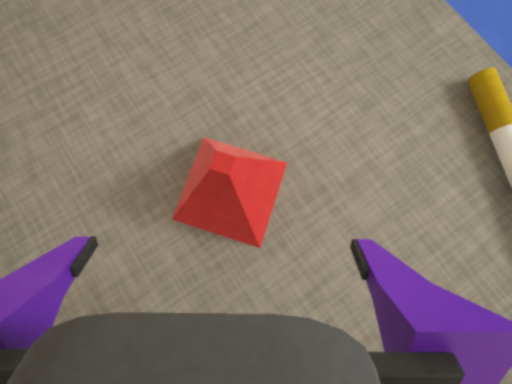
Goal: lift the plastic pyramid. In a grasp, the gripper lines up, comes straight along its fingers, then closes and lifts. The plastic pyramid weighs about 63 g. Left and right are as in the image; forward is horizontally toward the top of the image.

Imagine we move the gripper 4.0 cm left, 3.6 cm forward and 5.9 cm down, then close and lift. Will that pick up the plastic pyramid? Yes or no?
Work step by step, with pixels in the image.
Open fingertips: [83, 186] and [245, 188]
Their height above the table: 2.0 cm
Way in: a finger hits the plastic pyramid at [244, 207].
Answer: No
